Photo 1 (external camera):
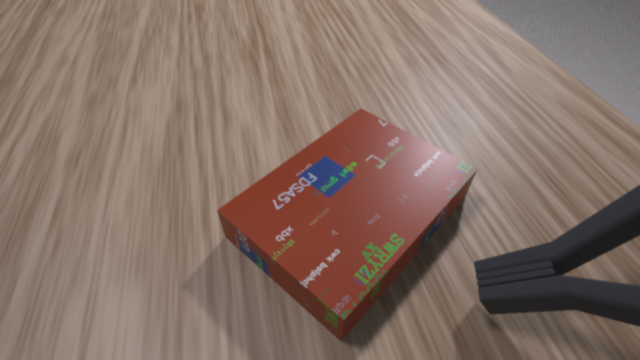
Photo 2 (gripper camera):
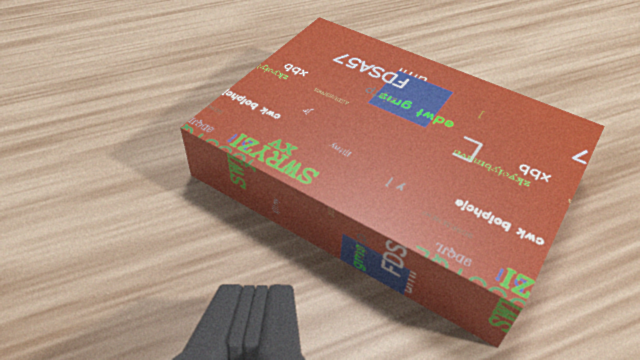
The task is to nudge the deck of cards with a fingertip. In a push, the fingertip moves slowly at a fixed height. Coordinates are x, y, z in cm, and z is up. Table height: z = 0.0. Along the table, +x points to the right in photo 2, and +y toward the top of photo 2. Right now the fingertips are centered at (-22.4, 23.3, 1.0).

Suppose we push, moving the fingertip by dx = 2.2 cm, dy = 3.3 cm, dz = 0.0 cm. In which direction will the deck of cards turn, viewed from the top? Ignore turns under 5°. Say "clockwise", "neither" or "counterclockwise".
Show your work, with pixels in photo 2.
The push goes from (256, 310) to (354, 190).
In photo 2, it goes mostly up.
The center of mass is at (391, 151). Projected to the push's height, it's at (392, 147).
The push's line passes through the center of mass.
Pushing up, through the center of mass, slides it with almost no turn.
Answer: neither

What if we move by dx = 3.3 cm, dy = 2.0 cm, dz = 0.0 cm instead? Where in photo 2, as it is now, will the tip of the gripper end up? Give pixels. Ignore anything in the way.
(406, 234)

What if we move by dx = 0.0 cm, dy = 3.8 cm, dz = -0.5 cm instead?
(268, 187)

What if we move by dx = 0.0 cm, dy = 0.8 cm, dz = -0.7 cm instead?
(260, 291)

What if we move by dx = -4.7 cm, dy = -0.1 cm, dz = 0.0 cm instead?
(23, 313)
